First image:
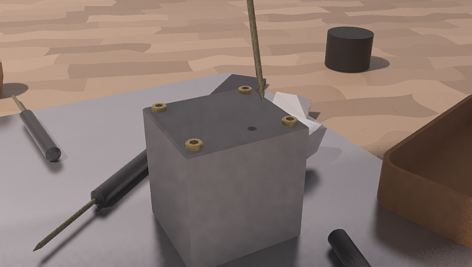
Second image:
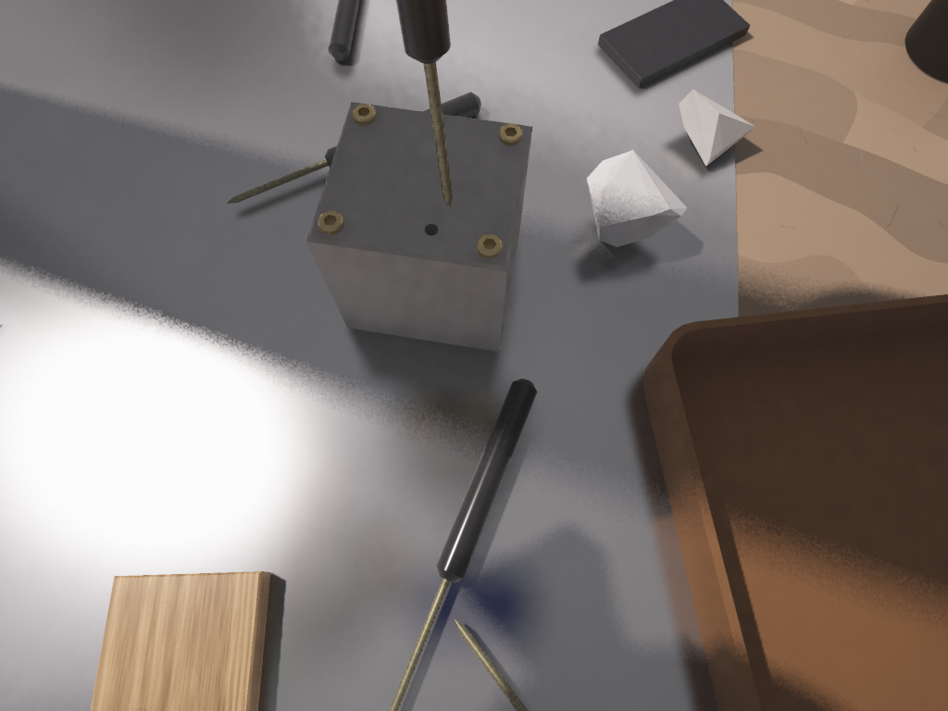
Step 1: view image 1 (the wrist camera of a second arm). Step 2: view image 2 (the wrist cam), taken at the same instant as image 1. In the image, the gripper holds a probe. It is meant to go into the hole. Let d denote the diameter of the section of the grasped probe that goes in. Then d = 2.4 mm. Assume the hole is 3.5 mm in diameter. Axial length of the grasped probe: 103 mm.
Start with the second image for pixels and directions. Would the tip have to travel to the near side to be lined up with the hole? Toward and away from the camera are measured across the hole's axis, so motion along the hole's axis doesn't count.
No
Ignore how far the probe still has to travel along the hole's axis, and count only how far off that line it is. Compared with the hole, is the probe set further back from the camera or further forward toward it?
Further forward
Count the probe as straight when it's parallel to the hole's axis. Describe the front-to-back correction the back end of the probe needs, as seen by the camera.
Leaning toward the camera
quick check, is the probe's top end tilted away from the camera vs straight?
yes
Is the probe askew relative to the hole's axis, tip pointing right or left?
Right
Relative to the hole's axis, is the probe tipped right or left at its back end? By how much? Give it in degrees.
Left, 3 deg
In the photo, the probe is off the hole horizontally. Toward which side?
The right side
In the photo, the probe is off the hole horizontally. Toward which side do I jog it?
The left side
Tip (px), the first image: (262, 102)
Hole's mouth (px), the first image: (252, 128)
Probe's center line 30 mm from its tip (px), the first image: (252, 23)
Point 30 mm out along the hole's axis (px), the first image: (253, 53)
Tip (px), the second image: (449, 207)
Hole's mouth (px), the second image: (431, 229)
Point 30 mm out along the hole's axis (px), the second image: (421, 148)
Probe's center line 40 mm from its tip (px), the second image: (428, 50)
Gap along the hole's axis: 9.8 mm
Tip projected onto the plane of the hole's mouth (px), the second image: (450, 230)
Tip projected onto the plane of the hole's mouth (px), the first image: (262, 125)
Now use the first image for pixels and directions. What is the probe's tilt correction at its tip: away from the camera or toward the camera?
The tip needs 4° away from the camera.
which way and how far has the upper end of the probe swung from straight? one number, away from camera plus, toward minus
+4°
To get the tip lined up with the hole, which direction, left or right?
Left
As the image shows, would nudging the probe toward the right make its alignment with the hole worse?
Yes
